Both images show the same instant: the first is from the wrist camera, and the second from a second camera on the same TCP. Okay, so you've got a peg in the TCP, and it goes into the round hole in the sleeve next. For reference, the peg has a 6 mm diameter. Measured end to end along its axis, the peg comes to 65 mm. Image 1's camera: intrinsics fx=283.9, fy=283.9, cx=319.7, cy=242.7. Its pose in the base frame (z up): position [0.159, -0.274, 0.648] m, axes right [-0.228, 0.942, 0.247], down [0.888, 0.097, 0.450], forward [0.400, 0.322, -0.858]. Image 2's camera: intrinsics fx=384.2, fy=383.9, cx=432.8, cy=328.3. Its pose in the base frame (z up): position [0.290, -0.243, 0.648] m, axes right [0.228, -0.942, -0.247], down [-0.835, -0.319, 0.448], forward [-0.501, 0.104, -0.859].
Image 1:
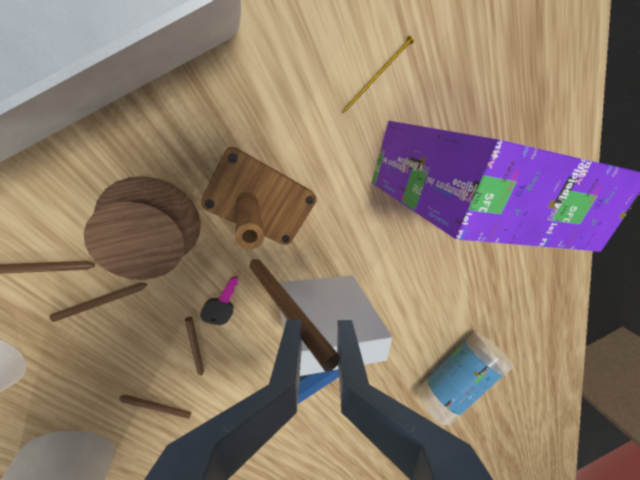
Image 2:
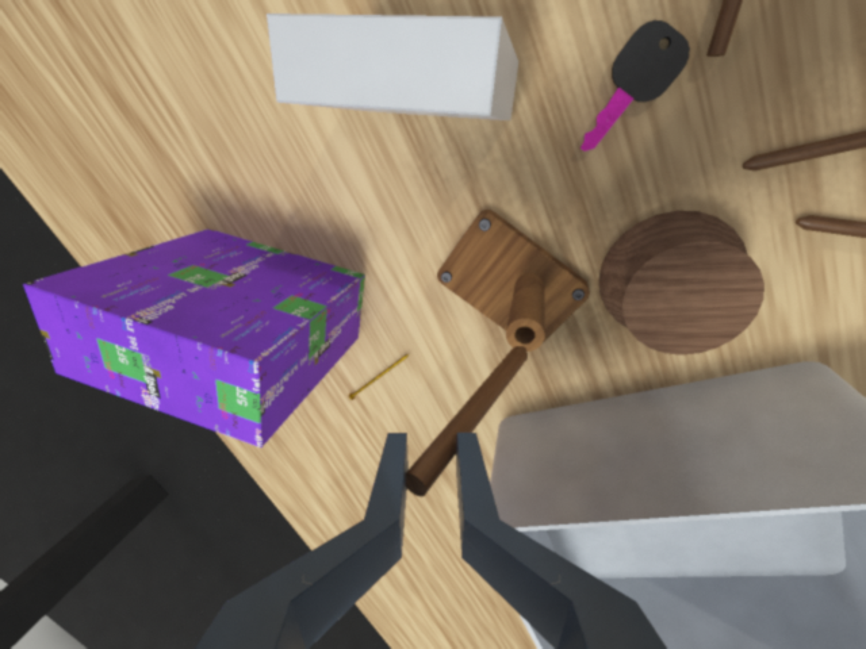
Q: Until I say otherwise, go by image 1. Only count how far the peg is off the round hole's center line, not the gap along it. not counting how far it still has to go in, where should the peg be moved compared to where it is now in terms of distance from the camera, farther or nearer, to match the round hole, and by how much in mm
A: nearer, 4.0 mm

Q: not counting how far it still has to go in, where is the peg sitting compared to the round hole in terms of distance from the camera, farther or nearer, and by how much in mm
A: farther, 4.0 mm

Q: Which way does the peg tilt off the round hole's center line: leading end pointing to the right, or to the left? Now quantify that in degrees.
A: Left, 17 degrees
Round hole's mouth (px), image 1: (249, 236)
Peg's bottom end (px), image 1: (253, 261)
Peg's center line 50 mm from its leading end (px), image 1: (306, 329)
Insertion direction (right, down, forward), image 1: [-0.25, -0.45, 0.86]
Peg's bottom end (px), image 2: (522, 349)
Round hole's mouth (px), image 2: (524, 335)
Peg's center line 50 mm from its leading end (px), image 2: (450, 440)
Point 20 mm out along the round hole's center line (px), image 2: (522, 362)
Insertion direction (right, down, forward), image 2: [0.25, -0.45, 0.86]
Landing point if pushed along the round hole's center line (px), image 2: (525, 326)
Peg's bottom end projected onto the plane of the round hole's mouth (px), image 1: (251, 243)

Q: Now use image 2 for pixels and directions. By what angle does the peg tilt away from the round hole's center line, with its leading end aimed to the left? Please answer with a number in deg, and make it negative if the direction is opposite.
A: -17

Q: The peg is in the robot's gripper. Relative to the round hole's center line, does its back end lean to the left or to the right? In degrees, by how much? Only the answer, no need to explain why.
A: Left, 17 degrees
